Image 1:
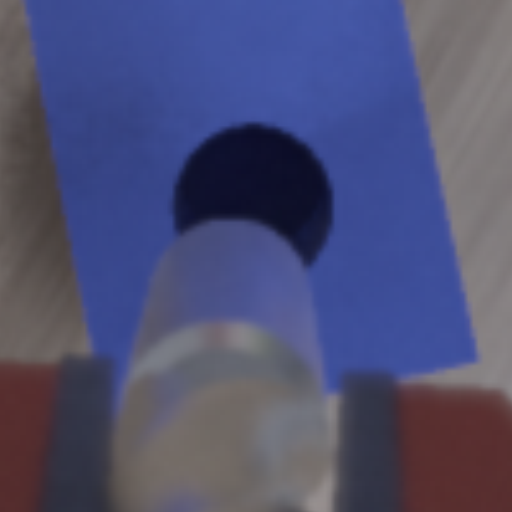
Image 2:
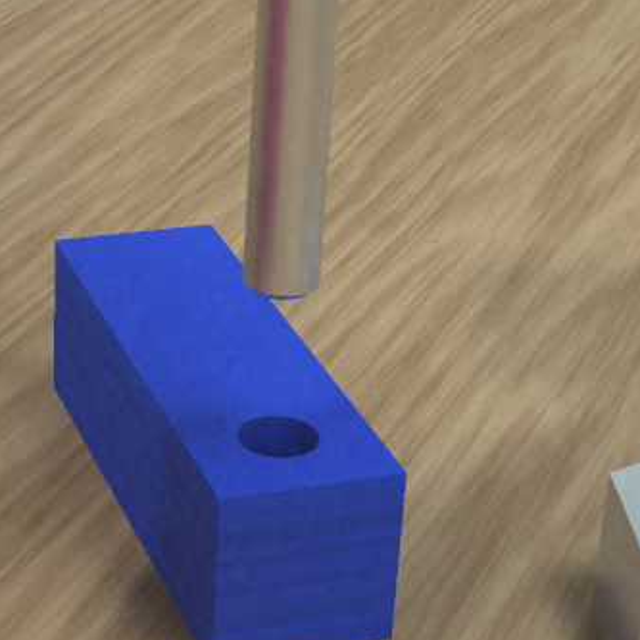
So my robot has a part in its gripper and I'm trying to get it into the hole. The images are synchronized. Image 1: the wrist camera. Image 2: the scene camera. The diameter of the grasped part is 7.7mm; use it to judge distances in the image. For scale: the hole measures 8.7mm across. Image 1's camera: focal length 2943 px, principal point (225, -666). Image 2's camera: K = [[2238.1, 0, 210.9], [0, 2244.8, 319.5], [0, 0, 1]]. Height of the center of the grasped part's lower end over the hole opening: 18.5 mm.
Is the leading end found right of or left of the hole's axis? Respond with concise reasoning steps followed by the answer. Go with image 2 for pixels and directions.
Leading end at (280, 286), hole at (278, 436)
Gap along the axis ≈ 18.5 mm
Pushed straight in, it lands at (271, 448)
Its miss has a component of 6.4 px left
Scale that way ≈ 9.69 px/mm
Offset = 6.4 / 9.69 = 0.7 mm
Final answer: Left
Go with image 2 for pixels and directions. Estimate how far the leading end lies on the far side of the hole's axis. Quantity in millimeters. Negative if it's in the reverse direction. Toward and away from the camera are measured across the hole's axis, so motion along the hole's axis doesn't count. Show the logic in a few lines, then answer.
Leading end at (280, 286), hole at (278, 436)
Gap along the axis ≈ 18.5 mm
Pushed straight in, it lands at (271, 448)
Its miss has a component of 12.3 px closer to the camera
Scale that way ≈ 4.83 px/mm
Offset = 12.3 / 4.83 = 2.5 mm
Final answer: -2.5
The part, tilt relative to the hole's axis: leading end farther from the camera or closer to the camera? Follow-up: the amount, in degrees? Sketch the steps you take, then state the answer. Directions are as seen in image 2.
If it were straight, the part would be seen about 64° from end-on
It's seen about 64° from end-on
Its back end leans 64 - 64 = 0°
Final answer: 0 deg
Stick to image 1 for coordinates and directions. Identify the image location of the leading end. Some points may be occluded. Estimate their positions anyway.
(230, 301)
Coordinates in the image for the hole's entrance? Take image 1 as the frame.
(253, 206)
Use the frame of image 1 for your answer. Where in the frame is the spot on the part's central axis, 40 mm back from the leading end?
(221, 467)
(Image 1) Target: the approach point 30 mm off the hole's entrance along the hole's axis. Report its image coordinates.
(253, 281)
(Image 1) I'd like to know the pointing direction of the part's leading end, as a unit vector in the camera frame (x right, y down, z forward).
[0.01, 0.18, 0.98]
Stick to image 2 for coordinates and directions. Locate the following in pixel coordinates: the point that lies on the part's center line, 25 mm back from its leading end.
(295, 46)
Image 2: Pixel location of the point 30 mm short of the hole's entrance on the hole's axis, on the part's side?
(294, 168)
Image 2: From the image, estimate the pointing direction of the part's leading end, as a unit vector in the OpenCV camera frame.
[-0.04, 0.89, 0.45]
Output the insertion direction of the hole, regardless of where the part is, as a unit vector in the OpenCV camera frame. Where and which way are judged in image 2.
[-0.04, 0.89, 0.45]
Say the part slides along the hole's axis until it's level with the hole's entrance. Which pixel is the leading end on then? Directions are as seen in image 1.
(232, 253)
